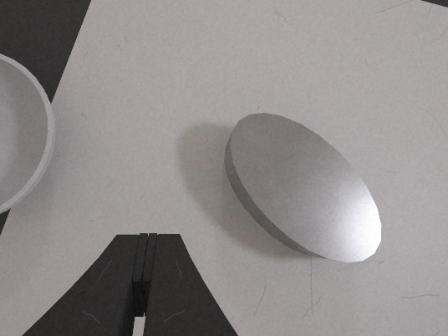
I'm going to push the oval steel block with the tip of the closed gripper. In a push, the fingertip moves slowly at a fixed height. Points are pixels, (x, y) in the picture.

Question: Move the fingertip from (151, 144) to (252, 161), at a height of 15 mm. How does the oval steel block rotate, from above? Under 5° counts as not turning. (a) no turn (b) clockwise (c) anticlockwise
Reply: b
